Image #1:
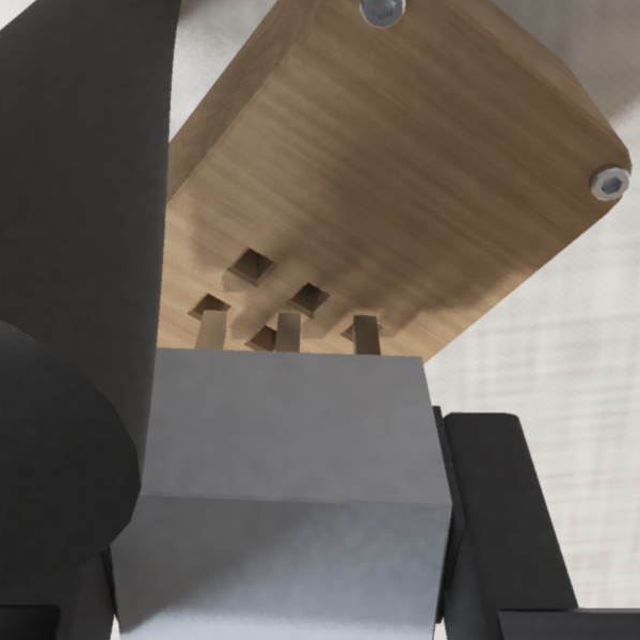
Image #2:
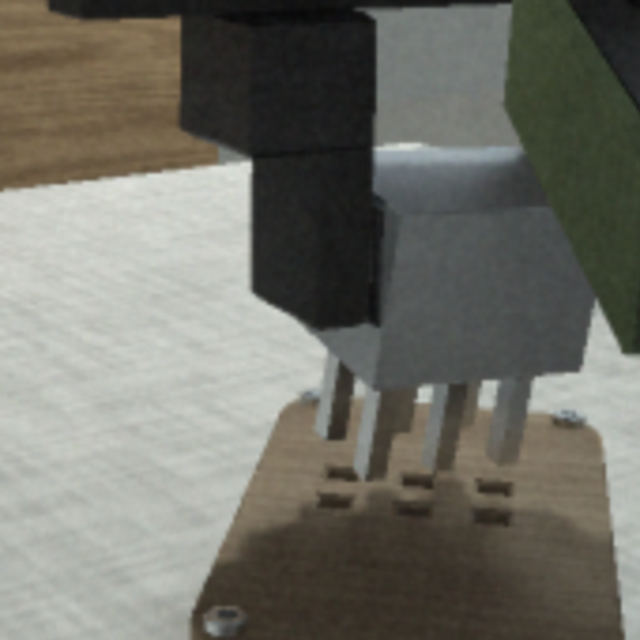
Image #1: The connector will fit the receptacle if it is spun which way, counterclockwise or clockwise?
clockwise
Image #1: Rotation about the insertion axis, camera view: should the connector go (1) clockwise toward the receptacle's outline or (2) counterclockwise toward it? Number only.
1
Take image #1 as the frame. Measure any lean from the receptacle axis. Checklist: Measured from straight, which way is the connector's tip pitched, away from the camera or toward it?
The tip is pitched 11° away from the camera.
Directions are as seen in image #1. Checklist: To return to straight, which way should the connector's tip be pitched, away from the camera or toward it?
The tip should be pitched 11° toward the camera.
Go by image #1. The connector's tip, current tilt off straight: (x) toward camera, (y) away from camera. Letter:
y
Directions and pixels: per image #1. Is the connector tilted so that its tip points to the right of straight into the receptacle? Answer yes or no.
yes
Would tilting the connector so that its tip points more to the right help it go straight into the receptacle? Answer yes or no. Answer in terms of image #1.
no
